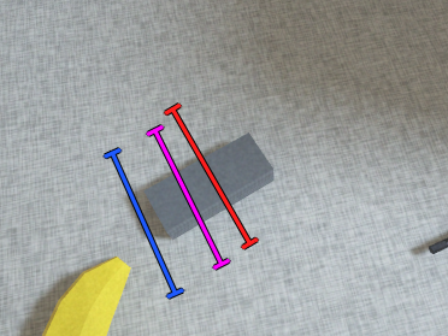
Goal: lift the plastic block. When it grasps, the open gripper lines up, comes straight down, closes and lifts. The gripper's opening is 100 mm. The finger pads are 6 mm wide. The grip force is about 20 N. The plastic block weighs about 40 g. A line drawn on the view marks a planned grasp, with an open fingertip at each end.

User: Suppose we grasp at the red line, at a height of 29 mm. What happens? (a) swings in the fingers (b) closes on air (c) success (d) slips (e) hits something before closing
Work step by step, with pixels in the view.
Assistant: Open fingertips: (172, 109) and (249, 243)
Way in: clear.
Between the pads: nothing. They close 9 mm short of it.
Answer: b
